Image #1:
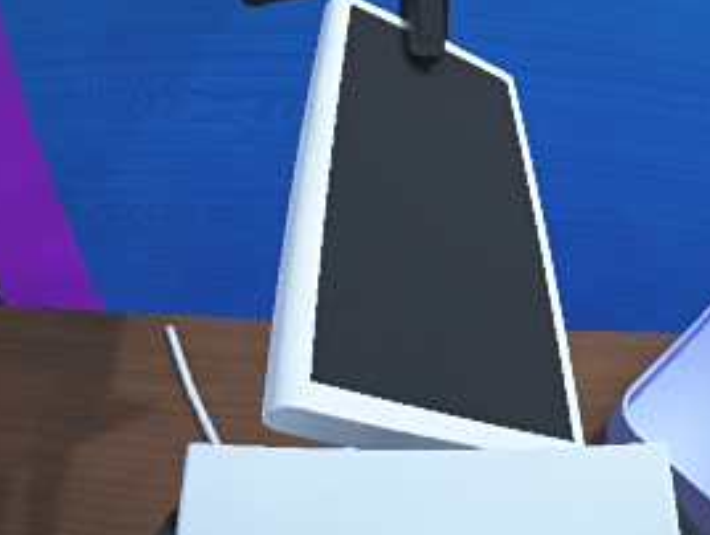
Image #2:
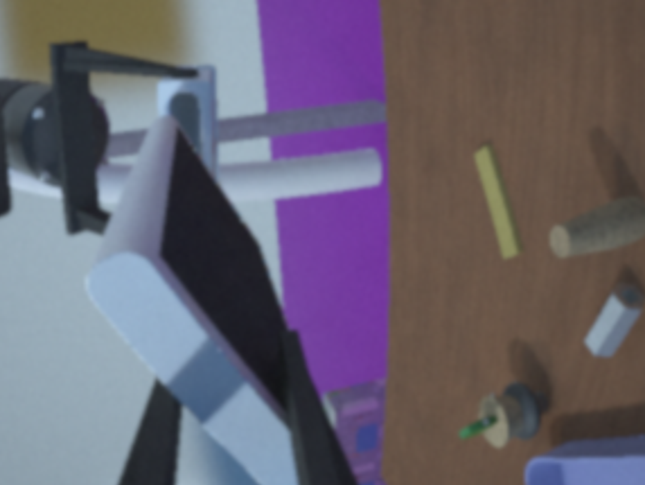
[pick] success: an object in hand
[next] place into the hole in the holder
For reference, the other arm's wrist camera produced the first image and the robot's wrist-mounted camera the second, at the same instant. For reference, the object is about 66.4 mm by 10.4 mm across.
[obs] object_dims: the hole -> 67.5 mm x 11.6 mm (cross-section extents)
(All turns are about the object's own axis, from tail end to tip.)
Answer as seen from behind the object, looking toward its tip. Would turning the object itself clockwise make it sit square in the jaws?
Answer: Yes
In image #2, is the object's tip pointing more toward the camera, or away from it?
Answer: Away
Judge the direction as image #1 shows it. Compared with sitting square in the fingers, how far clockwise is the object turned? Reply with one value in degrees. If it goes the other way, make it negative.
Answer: 32
